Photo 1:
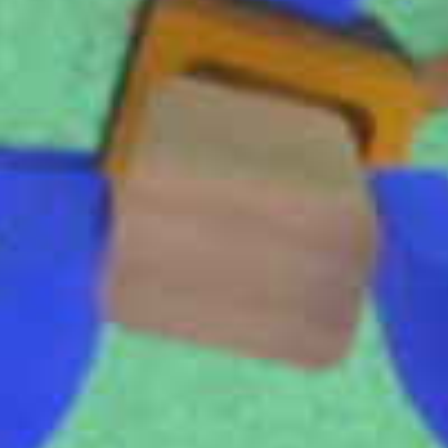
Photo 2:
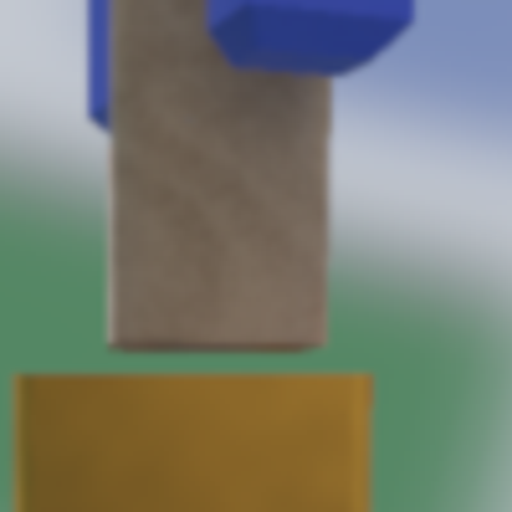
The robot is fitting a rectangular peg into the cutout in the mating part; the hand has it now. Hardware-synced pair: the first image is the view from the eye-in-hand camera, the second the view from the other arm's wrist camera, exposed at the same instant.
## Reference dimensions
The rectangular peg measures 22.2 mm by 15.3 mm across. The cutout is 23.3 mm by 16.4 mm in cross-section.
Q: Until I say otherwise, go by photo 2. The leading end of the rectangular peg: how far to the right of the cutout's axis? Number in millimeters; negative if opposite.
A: 1.2

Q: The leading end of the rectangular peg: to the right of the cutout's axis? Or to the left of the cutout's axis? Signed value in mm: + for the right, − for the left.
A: 1.2

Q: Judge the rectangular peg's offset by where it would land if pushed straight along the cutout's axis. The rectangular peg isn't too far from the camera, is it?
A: No, it isn't.

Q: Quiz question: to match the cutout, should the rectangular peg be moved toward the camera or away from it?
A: Away from it

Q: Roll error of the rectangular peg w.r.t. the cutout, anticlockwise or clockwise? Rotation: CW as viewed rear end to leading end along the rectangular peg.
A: Anticlockwise

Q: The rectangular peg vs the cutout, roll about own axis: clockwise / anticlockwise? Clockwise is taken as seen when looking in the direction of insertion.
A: Anticlockwise

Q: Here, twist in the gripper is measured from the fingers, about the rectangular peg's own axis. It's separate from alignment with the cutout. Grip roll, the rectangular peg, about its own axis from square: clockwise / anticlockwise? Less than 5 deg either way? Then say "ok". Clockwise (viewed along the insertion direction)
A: Clockwise
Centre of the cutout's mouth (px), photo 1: [261, 150]
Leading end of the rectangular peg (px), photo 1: [240, 161]
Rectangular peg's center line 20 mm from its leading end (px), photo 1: [239, 220]
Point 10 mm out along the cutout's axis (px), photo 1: [266, 176]
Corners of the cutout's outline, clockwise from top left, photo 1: [182, 49], [384, 111], [336, 246], [138, 189]
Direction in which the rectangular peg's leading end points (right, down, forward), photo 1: [-0.02, -0.26, 0.97]
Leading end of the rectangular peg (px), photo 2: [210, 348]
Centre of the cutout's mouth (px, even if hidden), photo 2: [194, 385]
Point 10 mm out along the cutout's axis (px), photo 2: [194, 253]
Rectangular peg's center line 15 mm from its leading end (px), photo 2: [212, 143]
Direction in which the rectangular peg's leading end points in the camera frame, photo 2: [-0.01, 0.99, 0.11]
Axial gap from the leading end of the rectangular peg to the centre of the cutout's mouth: 2.7 mm
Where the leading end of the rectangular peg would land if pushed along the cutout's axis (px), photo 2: [210, 384]
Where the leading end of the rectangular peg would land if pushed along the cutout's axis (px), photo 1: [239, 155]
